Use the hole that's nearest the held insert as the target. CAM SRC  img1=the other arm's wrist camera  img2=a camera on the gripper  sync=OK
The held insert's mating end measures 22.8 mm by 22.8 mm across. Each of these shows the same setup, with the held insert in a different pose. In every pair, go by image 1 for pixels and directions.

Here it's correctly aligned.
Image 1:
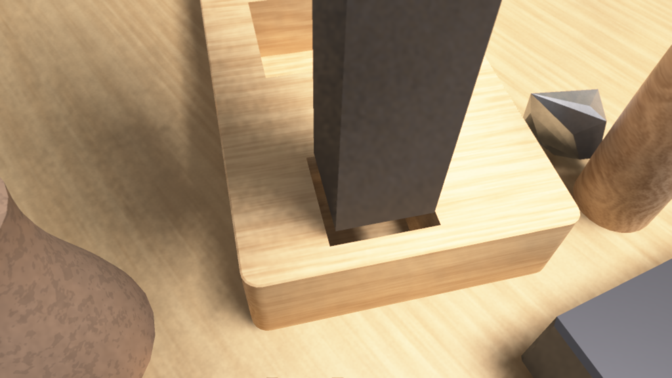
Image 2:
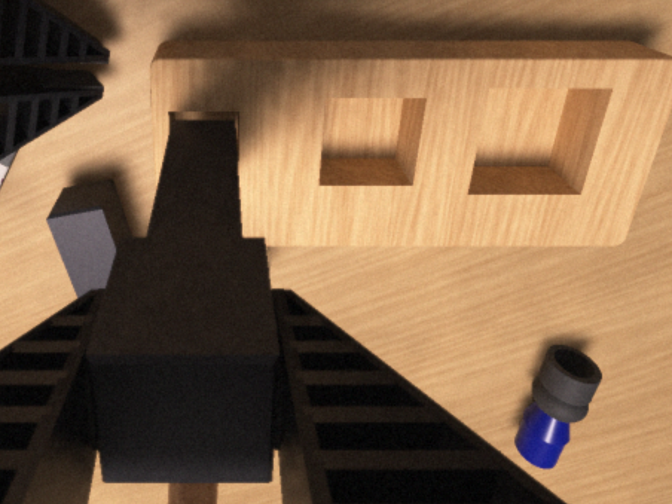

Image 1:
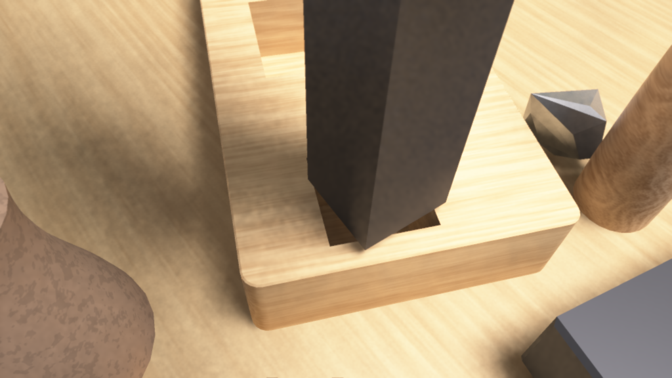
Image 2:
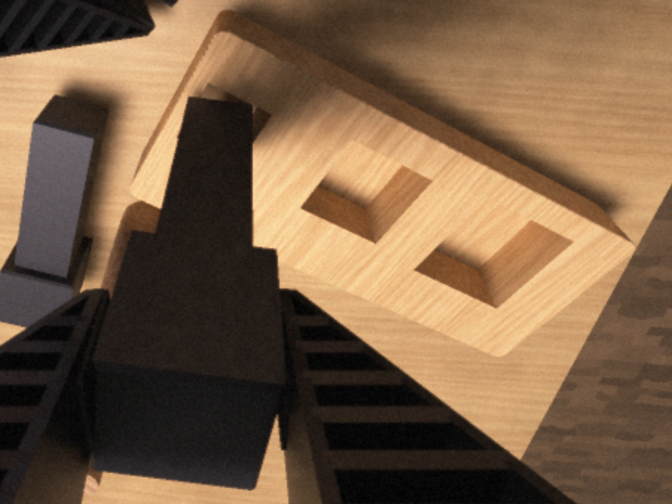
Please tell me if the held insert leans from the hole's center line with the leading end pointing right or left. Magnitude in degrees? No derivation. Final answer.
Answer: 0°
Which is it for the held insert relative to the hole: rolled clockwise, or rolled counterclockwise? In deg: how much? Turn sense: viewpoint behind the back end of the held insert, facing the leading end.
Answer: counterclockwise, 21°
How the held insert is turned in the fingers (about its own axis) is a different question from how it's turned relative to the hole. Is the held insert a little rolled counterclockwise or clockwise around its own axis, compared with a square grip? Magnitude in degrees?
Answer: clockwise, 7°
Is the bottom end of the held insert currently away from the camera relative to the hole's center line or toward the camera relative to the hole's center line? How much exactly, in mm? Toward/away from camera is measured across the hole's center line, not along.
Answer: toward, 2.1 mm
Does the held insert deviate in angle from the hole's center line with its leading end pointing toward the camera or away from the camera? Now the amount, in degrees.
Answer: 0°
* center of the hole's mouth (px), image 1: [370, 190]
